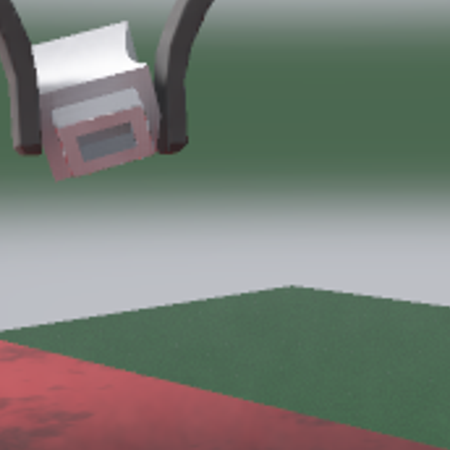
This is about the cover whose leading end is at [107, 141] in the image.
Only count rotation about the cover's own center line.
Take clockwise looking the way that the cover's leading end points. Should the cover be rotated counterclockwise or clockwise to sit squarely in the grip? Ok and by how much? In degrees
19° counterclockwise

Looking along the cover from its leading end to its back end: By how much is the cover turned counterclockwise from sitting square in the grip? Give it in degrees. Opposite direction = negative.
19

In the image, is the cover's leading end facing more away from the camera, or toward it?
Toward

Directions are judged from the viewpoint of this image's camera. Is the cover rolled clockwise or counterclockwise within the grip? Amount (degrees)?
19° counterclockwise
